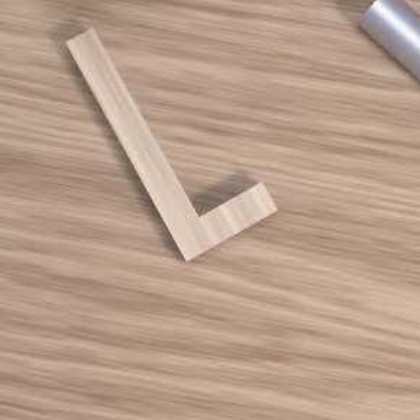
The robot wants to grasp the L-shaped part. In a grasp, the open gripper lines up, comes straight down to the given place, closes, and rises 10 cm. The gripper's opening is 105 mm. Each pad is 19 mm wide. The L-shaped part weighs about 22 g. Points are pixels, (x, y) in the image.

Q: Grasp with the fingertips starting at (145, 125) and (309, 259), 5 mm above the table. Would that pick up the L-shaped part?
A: No.
